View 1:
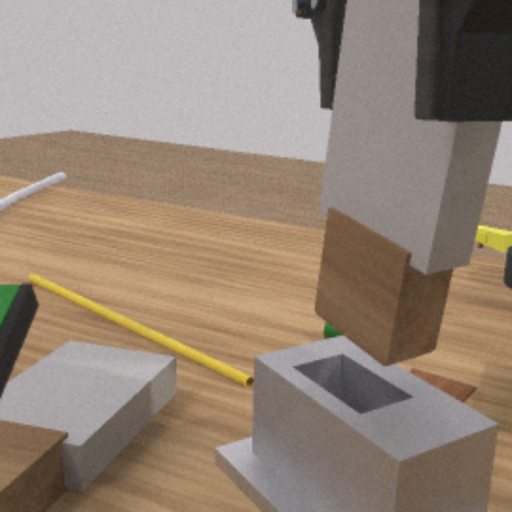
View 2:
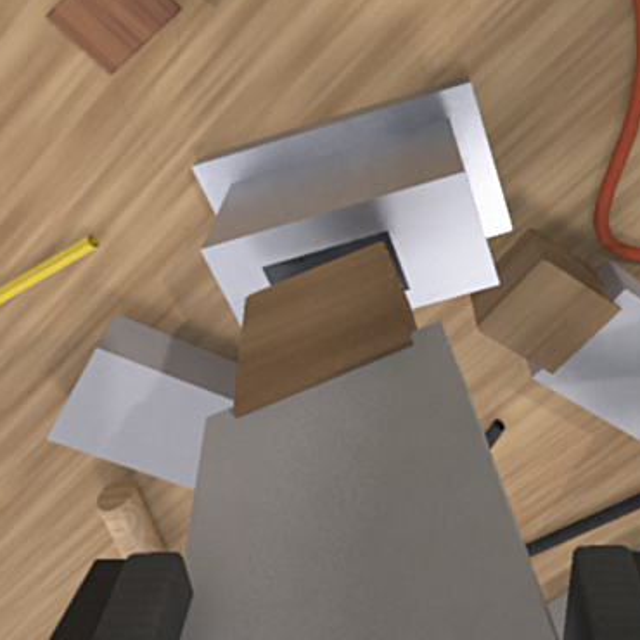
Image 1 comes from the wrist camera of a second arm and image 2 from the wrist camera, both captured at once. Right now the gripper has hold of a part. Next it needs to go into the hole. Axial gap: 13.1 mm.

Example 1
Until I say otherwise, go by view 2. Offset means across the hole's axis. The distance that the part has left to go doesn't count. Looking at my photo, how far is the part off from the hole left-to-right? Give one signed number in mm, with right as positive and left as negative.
-1 mm
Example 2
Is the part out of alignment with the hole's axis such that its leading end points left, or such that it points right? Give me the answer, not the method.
left
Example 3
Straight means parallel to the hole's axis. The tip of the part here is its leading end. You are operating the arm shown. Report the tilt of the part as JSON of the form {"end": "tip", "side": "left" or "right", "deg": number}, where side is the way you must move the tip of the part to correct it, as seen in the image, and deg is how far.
{"end": "tip", "side": "right", "deg": 8}
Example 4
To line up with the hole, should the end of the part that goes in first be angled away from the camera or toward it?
toward
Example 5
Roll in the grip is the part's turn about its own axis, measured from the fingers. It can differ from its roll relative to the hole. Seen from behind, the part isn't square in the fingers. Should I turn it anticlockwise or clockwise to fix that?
clockwise
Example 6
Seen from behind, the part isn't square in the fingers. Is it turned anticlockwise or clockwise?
anticlockwise
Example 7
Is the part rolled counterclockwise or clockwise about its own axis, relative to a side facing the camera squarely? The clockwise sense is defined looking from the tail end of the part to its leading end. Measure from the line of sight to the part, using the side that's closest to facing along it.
counterclockwise
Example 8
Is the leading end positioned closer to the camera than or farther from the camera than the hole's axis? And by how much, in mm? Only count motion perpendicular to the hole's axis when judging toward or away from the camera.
5 mm closer
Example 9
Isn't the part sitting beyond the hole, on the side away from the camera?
No
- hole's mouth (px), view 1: (350, 381)
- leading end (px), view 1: (372, 332)
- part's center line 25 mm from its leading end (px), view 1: (388, 244)
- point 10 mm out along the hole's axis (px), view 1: (353, 346)
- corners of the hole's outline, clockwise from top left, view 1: (291, 366), (342, 353), (414, 397), (360, 414)
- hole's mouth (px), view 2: (337, 278)
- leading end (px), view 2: (329, 297)
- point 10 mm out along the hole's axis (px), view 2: (334, 307)
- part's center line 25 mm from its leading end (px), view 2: (339, 387)
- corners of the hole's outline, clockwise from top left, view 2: (261, 267), (388, 230), (410, 289), (289, 324)
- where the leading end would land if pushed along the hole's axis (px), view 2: (334, 259)
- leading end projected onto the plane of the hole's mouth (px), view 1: (368, 378)
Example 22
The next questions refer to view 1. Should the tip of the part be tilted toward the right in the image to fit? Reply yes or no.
yes
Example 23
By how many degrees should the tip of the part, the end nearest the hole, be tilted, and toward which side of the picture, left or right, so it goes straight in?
5° to the right
